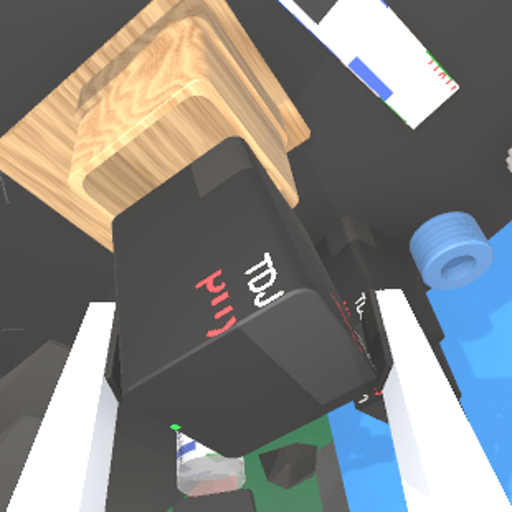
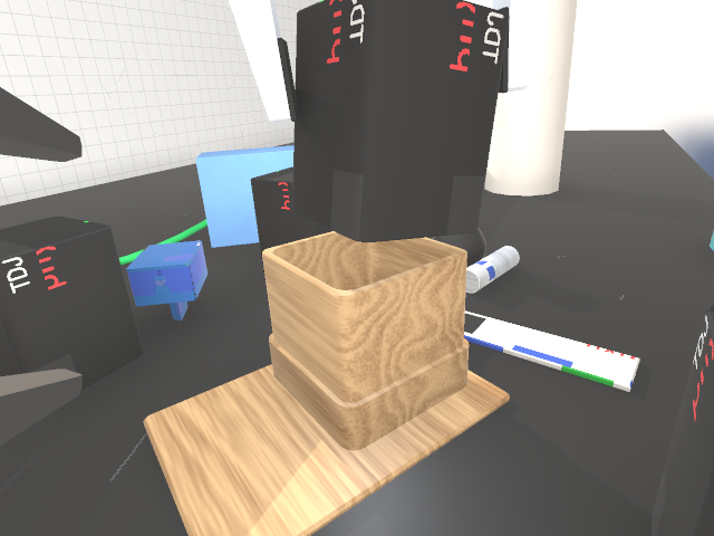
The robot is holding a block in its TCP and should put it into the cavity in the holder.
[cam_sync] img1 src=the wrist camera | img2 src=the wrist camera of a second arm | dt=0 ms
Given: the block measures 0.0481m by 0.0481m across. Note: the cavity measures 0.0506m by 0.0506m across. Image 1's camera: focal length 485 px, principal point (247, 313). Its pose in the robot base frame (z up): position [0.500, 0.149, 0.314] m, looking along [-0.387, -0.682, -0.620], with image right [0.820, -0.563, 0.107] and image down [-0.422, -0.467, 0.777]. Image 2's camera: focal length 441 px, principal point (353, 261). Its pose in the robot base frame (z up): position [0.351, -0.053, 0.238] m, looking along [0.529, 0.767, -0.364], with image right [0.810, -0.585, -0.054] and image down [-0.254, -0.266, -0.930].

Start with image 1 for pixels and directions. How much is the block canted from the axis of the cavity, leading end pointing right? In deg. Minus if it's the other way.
-6.8
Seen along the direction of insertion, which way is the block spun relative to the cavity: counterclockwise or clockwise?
It's spun clockwise.
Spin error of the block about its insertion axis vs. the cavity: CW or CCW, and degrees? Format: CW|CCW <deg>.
CW 4.2
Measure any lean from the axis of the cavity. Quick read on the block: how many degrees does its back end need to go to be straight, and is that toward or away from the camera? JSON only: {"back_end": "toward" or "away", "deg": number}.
{"back_end": "away", "deg": 4.7}
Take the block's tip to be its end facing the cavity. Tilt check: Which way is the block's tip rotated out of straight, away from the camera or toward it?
The tip is rotated 4.7° away from the camera.
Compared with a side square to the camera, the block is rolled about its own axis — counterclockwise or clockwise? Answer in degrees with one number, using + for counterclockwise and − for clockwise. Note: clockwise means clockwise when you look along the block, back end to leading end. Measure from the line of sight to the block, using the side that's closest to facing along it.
+20.3
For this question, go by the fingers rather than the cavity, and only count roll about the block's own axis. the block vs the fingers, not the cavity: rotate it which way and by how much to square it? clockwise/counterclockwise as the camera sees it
clockwise, 29.4°
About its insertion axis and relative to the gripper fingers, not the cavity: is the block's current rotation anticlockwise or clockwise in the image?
anticlockwise
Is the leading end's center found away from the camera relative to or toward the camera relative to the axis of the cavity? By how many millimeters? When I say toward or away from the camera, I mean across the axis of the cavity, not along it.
5 mm away
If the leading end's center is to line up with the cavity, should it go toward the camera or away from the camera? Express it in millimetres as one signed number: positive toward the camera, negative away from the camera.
+5
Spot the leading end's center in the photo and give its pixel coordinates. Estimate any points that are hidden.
(214, 229)
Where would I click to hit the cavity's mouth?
(188, 193)
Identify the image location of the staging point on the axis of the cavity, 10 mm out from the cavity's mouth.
(189, 213)
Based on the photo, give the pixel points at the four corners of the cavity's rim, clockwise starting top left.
(74, 184), (200, 86), (292, 202), (180, 269)
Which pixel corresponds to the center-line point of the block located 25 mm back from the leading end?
(230, 281)
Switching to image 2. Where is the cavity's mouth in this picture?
(360, 251)
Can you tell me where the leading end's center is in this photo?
(381, 221)
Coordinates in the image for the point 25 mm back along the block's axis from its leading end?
(387, 146)
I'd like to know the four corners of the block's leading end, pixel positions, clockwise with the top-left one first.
(290, 211), (395, 207), (481, 232), (360, 243)
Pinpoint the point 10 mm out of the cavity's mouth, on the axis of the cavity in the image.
(359, 224)
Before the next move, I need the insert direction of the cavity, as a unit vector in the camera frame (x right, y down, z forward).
[0.05, 0.93, 0.36]
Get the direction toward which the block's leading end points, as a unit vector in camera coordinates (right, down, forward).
[-0.06, 0.96, 0.29]
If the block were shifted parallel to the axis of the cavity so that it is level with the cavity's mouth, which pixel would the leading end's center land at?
(382, 255)
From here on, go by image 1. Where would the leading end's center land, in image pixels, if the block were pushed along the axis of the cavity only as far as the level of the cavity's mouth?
(212, 205)
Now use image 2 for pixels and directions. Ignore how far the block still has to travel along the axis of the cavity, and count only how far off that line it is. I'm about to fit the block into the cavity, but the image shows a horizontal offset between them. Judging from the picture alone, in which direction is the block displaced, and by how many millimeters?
Right, 8 mm.
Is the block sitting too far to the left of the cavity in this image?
No
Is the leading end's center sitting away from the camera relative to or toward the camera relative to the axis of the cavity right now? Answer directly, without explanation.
Toward
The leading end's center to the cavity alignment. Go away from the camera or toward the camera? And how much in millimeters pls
5 mm away
